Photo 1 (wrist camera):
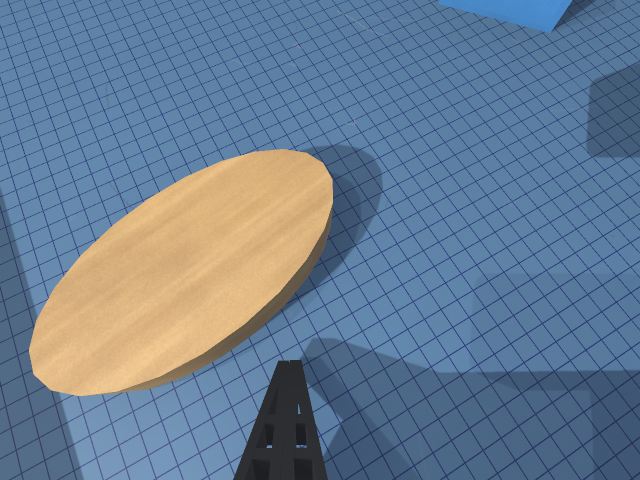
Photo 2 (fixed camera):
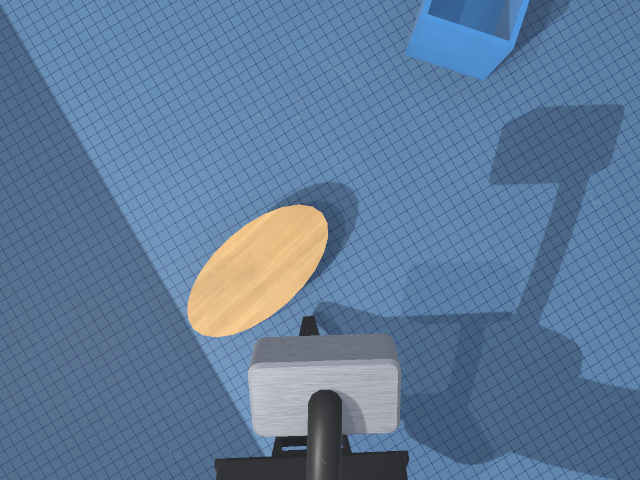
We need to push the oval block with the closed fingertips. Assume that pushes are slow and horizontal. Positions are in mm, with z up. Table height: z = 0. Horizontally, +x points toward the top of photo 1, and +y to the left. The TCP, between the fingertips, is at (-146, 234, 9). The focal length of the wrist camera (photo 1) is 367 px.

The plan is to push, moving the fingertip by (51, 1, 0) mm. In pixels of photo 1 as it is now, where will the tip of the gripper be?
(291, 238)

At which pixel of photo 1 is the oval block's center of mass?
(203, 266)

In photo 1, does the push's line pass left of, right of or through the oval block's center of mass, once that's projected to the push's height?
Right of it

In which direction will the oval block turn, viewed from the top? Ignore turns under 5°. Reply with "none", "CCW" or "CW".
CCW

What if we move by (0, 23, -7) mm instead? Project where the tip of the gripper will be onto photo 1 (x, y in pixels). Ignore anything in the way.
(232, 369)

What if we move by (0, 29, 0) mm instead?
(210, 369)

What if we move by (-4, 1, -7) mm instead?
(288, 380)

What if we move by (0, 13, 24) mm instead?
(241, 368)
